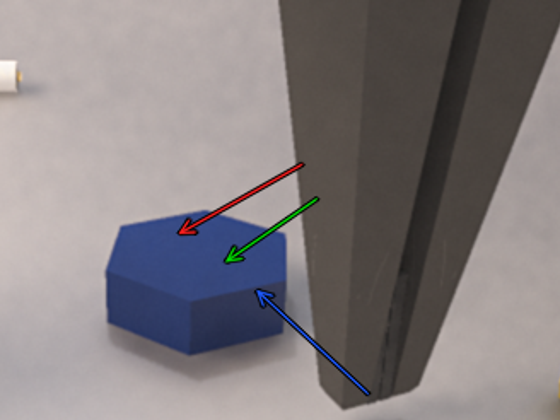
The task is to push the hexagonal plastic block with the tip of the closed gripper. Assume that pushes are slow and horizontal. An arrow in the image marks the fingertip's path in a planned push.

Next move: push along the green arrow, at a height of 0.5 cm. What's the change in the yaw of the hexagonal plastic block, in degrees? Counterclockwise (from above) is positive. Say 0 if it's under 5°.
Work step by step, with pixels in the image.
The push goes from [316, 199] to [227, 260].
In the image, it goes mostly left.
The center of mass is at [198, 277].
The push's line passes through the center of mass.
Pushing left, through the center of mass, slides it with almost no turn.
Answer: 0
